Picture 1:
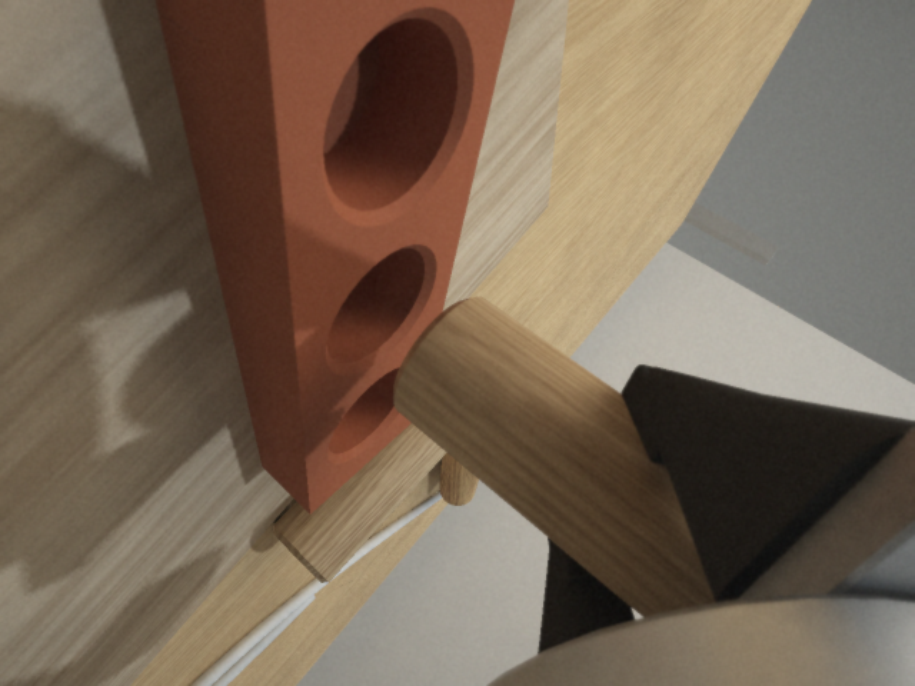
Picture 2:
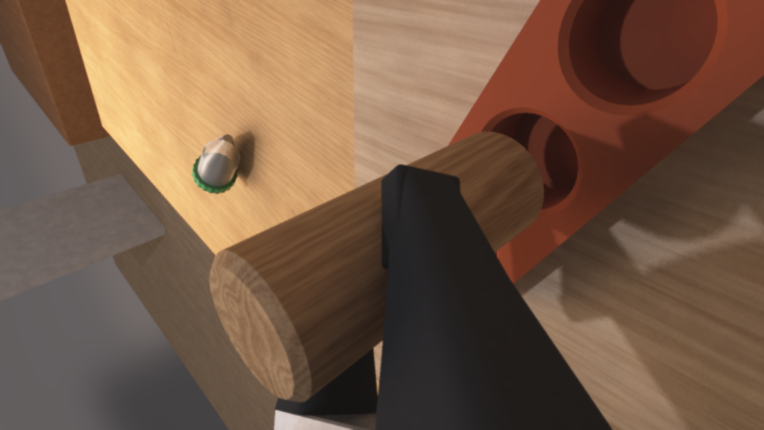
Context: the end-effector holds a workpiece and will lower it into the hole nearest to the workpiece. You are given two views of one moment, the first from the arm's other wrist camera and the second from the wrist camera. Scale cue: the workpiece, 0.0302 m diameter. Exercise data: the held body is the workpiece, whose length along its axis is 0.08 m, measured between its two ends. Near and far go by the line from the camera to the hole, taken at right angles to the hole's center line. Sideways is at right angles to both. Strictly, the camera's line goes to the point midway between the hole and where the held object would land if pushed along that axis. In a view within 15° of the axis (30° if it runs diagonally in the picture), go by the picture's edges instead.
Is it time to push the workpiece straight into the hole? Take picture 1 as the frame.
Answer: Yes. It's lined up and straight, so guide it straight in.
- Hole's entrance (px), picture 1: [385, 312]
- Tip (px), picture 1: [436, 350]
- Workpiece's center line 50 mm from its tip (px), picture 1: [639, 505]
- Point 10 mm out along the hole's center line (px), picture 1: [418, 338]
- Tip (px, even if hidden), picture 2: [496, 182]
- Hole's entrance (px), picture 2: [523, 165]
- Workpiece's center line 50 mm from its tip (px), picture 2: [370, 259]
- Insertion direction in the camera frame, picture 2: [0.71, -0.38, 0.60]
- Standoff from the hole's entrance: 15 mm
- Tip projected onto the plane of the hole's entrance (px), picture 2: [523, 165]
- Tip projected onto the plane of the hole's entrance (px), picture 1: [385, 312]
